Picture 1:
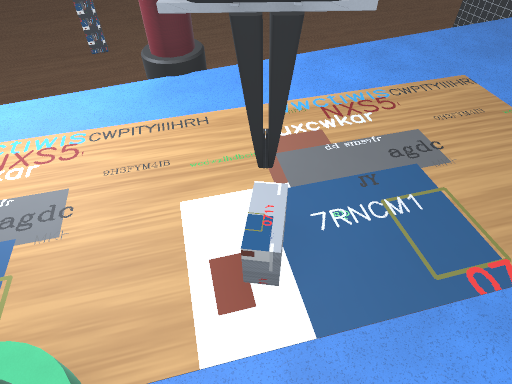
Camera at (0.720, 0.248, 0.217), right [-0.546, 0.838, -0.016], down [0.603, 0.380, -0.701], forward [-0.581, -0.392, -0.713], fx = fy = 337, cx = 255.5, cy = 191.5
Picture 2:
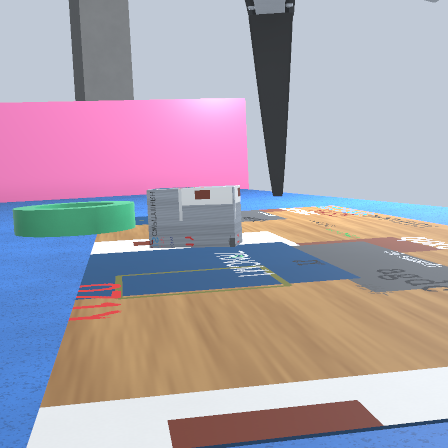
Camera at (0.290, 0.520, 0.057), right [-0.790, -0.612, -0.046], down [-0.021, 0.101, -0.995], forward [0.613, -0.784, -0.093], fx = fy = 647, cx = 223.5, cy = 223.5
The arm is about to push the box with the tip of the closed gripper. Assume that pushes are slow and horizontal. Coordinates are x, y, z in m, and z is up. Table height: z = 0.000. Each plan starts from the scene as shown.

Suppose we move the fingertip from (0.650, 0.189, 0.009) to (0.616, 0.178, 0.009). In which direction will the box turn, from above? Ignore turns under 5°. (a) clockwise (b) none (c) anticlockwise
b

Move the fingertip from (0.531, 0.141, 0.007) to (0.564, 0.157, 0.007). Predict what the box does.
It slides along with almost no turn.

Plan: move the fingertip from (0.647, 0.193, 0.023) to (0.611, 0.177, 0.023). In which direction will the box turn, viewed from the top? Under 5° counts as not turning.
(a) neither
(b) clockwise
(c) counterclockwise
a
